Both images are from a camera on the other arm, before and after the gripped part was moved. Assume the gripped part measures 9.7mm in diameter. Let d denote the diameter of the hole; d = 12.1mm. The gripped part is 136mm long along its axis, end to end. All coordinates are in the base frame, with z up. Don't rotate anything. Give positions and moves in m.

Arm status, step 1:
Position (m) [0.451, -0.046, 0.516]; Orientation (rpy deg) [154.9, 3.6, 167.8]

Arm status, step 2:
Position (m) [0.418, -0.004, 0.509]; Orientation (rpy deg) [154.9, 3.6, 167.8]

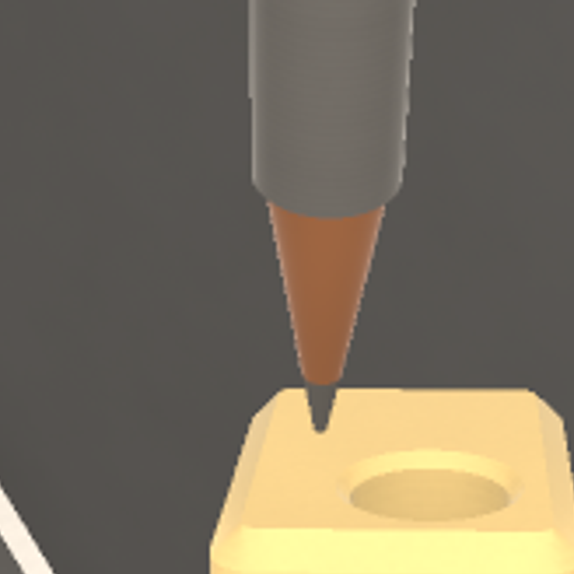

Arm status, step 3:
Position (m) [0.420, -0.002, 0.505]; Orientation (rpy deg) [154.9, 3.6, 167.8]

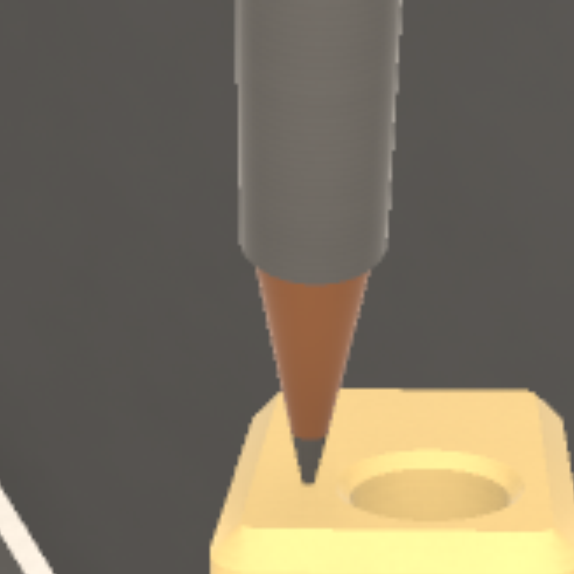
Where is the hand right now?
[0.420, -0.002, 0.505]
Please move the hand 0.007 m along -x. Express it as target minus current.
[-0.007, 0.000, 0.000]
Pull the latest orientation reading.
[154.9, 3.6, 167.8]
